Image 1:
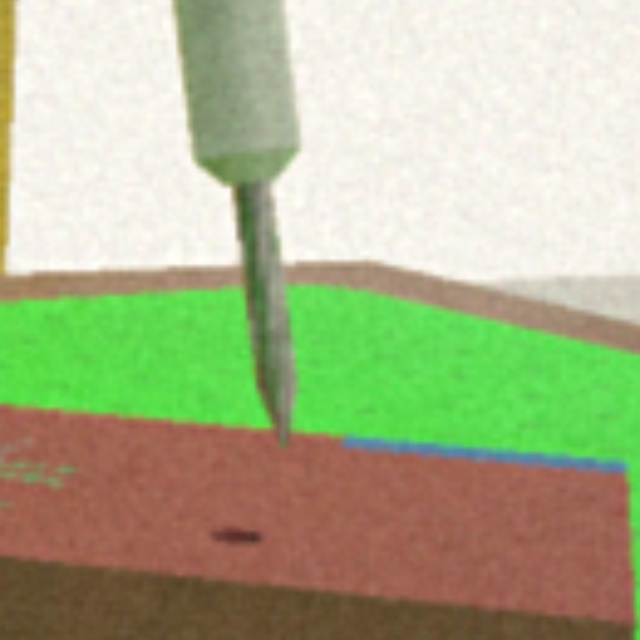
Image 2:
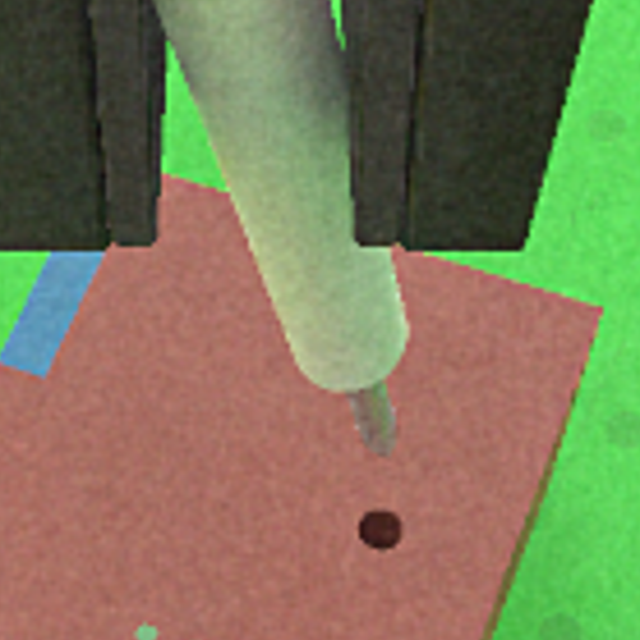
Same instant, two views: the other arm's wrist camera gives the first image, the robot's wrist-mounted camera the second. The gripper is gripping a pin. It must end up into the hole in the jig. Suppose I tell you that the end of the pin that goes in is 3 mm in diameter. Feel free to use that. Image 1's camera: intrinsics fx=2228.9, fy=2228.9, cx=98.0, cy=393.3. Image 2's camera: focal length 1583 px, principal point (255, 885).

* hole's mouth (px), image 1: (237, 537)
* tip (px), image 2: (386, 456)
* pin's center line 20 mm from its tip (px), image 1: (249, 166)
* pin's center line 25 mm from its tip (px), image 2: (340, 307)
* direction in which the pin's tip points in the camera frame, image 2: [0.20, 0.13, 0.97]
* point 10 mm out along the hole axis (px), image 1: (245, 399)
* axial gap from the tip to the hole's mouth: 0.0065 m
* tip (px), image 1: (285, 448)

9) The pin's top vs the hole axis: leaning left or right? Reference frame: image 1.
left

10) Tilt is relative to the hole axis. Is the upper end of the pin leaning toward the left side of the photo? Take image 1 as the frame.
Yes

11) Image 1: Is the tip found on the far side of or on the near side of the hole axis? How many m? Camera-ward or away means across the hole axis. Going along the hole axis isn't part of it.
0.0005 m to the far side
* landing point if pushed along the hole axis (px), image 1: (279, 537)

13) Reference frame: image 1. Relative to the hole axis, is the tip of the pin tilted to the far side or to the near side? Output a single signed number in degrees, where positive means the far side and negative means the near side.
-9

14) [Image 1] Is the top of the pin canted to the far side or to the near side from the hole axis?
far side
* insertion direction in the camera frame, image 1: [-0.05, 0.98, 0.20]
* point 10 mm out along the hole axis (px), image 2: (388, 466)
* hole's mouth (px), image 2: (380, 529)
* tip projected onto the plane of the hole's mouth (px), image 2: (381, 497)
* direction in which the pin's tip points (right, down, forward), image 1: [0.13, 0.99, 0.03]
